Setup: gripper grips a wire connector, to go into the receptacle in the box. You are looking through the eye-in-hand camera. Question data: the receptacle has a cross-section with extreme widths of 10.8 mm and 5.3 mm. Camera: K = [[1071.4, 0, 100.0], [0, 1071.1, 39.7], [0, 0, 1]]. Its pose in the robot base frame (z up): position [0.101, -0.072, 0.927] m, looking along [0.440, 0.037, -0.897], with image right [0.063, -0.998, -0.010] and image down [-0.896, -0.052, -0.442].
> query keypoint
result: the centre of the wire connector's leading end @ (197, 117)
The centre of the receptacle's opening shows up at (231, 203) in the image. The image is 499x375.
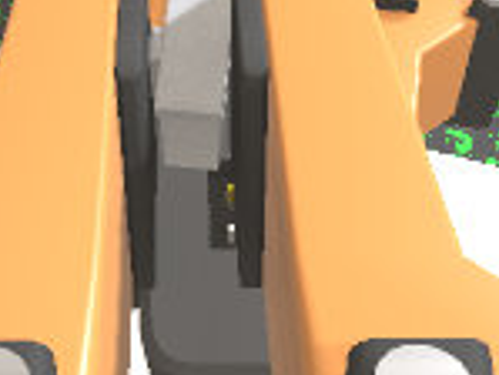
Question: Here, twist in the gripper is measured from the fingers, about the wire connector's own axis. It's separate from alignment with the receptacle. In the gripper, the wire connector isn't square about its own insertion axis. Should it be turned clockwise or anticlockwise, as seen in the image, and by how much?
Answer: anticlockwise, 7.7°

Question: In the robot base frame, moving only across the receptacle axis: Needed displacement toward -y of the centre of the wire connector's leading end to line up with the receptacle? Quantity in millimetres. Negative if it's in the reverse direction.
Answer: 3.8

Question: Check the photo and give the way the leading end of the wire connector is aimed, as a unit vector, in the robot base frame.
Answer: [-0.01, -0.08, -1.00]

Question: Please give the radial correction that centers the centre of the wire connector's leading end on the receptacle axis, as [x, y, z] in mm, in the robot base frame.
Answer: [0.0, -3.8, 0.3]

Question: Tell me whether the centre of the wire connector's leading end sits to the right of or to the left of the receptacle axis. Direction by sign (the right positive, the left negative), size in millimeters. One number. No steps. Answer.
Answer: -3.8

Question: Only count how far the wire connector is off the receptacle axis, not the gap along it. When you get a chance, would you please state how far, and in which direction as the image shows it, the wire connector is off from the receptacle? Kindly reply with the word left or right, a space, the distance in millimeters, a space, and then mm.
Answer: left 3.8 mm

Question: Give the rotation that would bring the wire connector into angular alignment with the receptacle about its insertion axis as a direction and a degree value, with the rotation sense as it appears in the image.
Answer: anticlockwise 7.7 deg

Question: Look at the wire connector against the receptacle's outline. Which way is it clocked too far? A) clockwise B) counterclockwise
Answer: A

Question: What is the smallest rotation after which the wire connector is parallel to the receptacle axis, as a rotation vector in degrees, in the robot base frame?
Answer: [0, 0, 0]

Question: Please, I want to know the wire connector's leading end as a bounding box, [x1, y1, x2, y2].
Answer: [164, 65, 228, 171]

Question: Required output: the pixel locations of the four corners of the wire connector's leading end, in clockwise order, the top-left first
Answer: (177, 65), (228, 70), (217, 171), (164, 165)

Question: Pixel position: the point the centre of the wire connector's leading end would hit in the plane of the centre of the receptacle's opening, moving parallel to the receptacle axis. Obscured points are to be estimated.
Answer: (198, 201)

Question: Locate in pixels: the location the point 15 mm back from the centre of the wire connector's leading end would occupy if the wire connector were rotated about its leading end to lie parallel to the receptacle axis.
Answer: (195, 47)

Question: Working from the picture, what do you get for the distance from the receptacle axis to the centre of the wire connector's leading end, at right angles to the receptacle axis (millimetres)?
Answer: 3.8 mm
